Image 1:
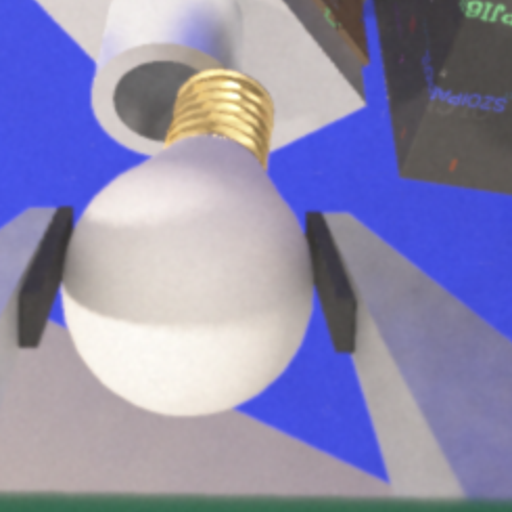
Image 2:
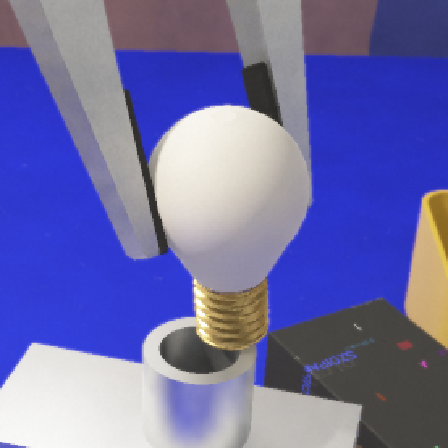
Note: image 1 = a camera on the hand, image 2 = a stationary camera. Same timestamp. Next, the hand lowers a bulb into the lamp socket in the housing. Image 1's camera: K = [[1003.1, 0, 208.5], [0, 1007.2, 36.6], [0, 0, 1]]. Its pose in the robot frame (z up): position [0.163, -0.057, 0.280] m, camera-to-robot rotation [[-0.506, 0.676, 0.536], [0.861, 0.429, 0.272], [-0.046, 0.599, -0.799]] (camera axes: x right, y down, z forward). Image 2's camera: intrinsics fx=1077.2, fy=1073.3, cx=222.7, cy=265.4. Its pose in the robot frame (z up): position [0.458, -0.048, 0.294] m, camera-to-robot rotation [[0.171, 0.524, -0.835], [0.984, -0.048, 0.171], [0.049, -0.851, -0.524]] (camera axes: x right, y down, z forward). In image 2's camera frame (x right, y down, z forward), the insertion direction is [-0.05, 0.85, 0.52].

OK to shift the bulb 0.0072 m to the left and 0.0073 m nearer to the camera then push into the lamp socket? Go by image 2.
No. Swing the bulb's back end 5° to the right and 4° further from the camera, pivoting on its leading end. Then make that move, and push it straight in.
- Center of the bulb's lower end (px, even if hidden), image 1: (226,105)
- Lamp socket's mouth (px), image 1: (166,102)
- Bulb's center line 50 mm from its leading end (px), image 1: (172,356)
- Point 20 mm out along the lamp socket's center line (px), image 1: (156,187)
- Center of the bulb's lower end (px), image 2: (232,328)
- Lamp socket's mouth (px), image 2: (199,349)
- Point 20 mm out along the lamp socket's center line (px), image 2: (203,274)
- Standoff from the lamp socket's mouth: 0.0010 m
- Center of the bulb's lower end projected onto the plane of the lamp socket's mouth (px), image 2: (232,332)
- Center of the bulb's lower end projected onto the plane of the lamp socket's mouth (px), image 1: (226,101)
